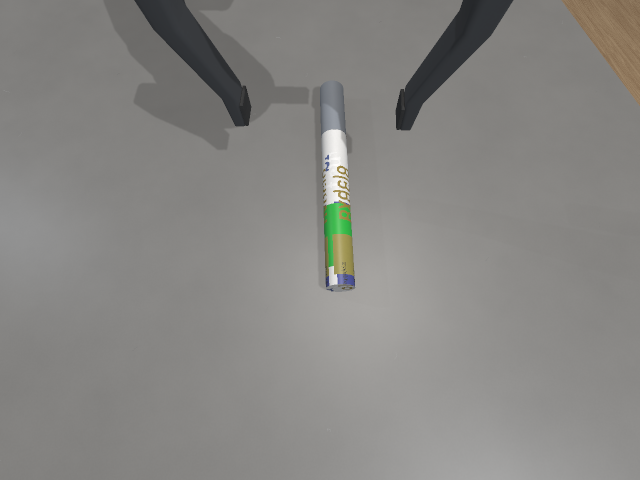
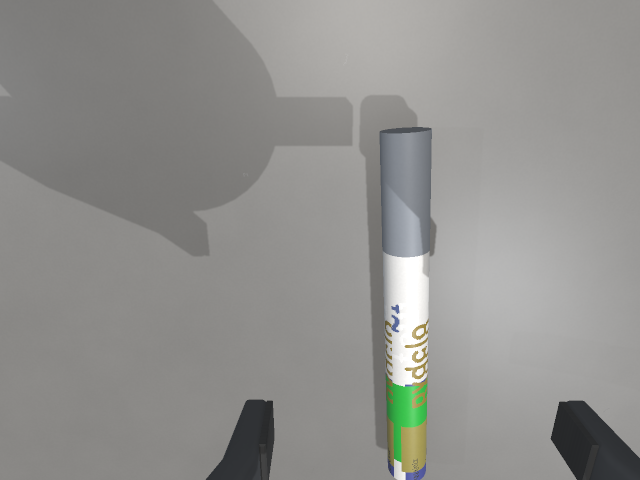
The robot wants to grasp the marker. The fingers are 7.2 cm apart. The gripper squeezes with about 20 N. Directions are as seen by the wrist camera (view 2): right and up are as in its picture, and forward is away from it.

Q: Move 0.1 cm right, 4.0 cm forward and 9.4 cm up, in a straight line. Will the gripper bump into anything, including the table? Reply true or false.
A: true
